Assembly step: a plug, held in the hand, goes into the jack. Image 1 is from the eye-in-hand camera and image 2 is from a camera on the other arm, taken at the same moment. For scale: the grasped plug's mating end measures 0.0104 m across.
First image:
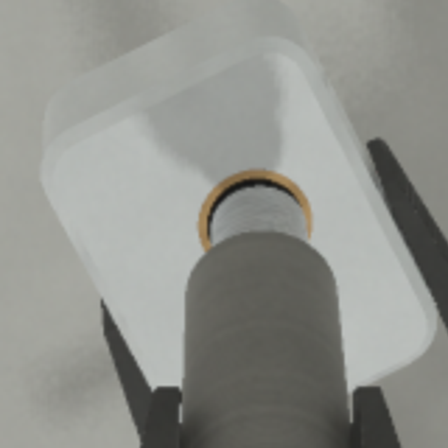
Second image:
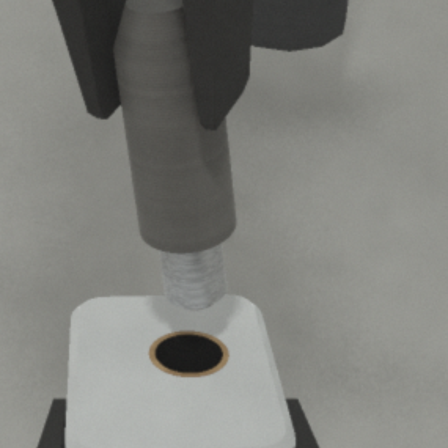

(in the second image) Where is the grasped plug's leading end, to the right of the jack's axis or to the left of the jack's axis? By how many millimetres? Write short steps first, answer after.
Tip at (196, 296), jack at (188, 353)
Gap along the axis ≈ 8.2 mm
Pushed straight in, it lands at (196, 340)
Its miss has a component of 6.9 px to the right
Scale that way ≈ 6.06 px/mm
Offset = 6.9 / 6.06 = 1.1 mm
=> 1.1 mm right
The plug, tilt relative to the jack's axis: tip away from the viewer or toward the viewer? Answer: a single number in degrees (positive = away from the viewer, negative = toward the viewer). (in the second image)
+7
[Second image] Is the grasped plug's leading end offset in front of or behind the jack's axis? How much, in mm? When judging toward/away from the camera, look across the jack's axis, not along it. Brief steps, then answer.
The second image: tip at (196, 296), jack at (188, 353)
The first image: tip at (258, 220), jack at (255, 224)
Let g be the gap along the axis, d the offset away from the second image's camera, and s the offset to the right in the second image
s ≈ 1.1 mm
In the second image it looks 9.0 mm out along the axis: 0.83 g + 0.55 d = 9.0
In the first image it looks -0.3 mm out along the axis: 0.42 g - 0.9 d - 0.16 s = -0.3
Solving: g = 8.2 mm, d = 4.0 mm
=> 4.0 mm behind
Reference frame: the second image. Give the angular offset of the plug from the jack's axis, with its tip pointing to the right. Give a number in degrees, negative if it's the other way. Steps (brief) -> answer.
Tip at (196, 296)
50 mm back along its center line: (162, 17)
If it were straight, that would be at (201, 3)
The difference has a component of 38.2 px to the left
At about 6.71 px/mm, that's 38.2 / 6.71 = 5.7 mm
Its tail end leans asin(5.7 / 50) = 7° that way, so its tip points to the right
=> +7
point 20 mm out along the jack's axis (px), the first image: (271, 305)
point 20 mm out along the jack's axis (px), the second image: (190, 243)
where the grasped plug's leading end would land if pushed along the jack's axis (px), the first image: (252, 190)
